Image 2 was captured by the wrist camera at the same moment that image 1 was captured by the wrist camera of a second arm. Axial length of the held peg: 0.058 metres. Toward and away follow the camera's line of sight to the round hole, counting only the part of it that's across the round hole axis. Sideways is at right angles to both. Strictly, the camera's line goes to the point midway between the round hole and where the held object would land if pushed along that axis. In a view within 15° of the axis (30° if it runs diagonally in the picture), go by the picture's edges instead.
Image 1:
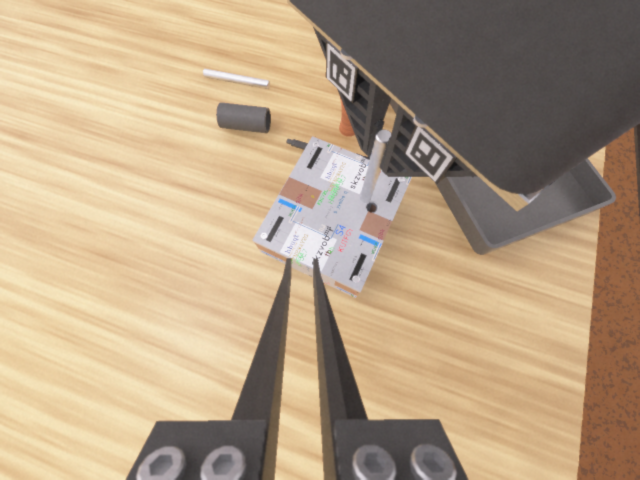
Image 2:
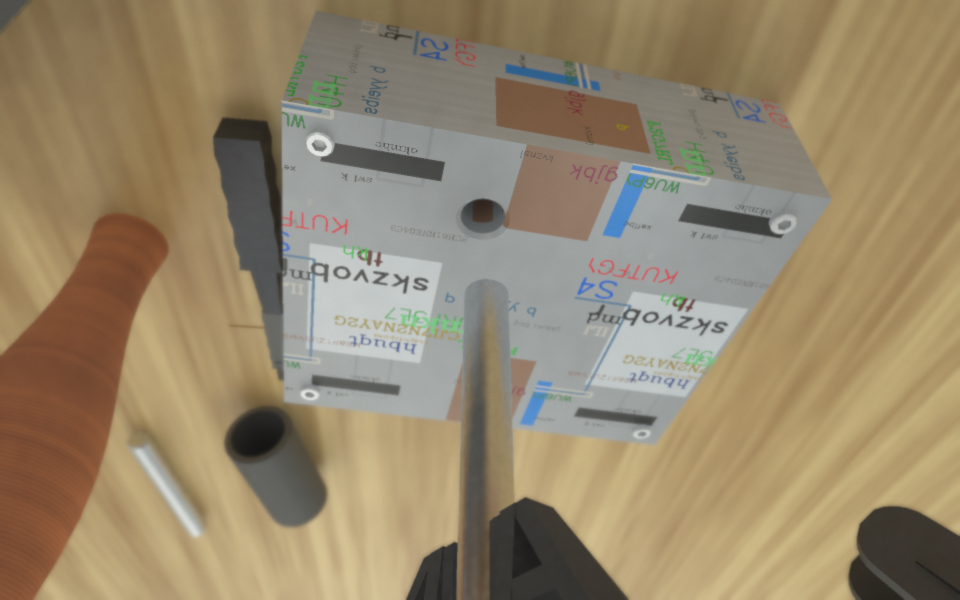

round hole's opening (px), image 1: (372, 206)
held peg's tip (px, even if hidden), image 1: (365, 198)
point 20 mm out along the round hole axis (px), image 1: (377, 192)
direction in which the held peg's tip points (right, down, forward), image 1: [0.03, 0.30, 0.95]
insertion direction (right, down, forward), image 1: [0.03, 0.30, 0.95]
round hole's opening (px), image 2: (482, 219)
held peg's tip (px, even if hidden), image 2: (486, 292)
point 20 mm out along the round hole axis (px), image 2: (482, 310)
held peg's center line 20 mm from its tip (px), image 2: (486, 397)
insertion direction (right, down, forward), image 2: [0.00, -0.73, 0.68]
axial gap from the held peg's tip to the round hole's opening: 11 mm
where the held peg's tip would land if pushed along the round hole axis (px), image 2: (486, 246)
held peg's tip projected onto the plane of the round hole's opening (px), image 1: (362, 205)
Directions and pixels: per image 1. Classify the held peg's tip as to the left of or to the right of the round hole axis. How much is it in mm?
6 mm left
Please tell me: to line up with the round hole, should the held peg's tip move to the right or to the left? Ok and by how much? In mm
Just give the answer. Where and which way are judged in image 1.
6 mm right
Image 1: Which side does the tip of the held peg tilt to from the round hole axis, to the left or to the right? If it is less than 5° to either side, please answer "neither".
neither
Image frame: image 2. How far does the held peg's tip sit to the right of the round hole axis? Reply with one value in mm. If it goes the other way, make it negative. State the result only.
1
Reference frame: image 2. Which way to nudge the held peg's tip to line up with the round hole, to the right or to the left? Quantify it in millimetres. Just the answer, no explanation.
1 mm left
